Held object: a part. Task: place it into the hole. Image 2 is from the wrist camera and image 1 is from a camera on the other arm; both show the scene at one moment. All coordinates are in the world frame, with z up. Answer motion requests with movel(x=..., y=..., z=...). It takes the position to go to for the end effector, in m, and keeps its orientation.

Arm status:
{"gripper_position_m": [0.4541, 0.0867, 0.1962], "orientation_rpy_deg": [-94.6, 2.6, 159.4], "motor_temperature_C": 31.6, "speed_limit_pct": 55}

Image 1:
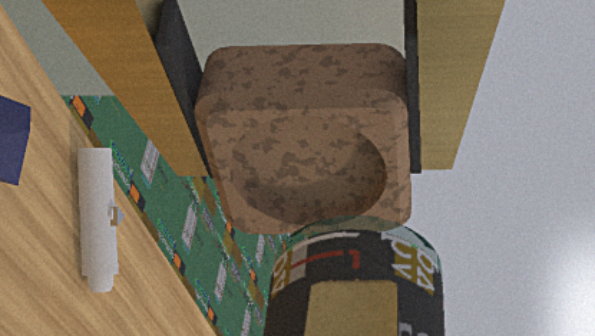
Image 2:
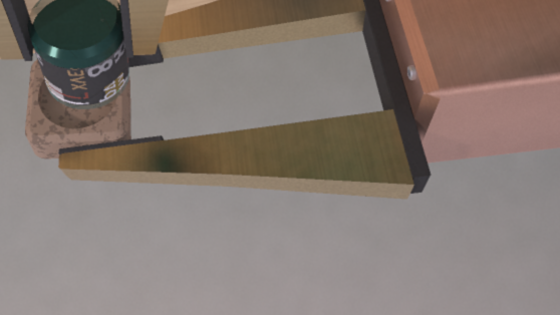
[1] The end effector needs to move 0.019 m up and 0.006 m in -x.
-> movel(x=0.4481, y=0.0867, z=0.2152)
